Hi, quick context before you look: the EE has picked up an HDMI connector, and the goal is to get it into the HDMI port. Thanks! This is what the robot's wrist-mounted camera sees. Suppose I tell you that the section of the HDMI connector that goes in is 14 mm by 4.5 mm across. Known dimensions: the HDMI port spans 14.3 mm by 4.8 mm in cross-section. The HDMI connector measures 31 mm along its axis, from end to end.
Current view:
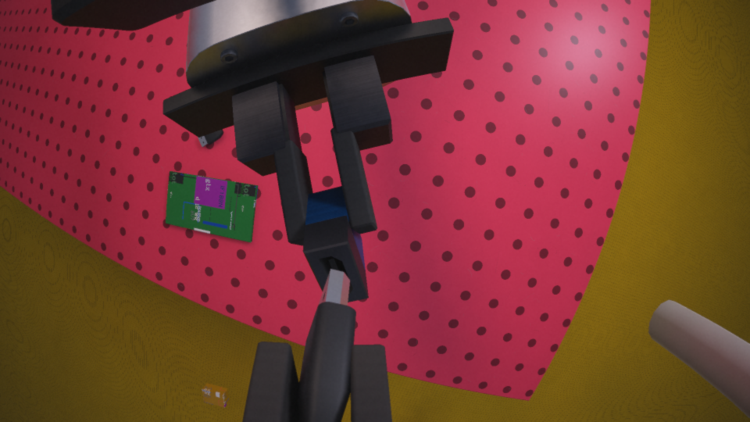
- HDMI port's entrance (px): (338, 277)
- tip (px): (334, 290)
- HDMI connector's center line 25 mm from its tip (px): (319, 402)
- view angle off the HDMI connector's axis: 54°
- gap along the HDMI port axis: 8 mm
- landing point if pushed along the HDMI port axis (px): (333, 265)

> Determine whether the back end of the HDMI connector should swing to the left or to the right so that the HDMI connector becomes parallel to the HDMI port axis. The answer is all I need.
right

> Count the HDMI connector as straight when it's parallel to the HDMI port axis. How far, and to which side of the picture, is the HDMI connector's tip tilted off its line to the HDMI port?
7° to the right

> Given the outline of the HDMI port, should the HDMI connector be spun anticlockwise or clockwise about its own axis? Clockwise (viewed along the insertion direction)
anticlockwise

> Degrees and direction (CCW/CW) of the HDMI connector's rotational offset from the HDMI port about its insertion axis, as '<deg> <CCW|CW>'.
30 CW

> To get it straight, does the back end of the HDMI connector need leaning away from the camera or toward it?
Toward the camera

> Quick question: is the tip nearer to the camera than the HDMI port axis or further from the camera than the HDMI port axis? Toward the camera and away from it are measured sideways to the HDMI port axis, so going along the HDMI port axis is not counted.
nearer

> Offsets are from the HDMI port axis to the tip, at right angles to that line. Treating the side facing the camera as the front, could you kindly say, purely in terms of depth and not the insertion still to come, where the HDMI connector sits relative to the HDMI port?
In front of it
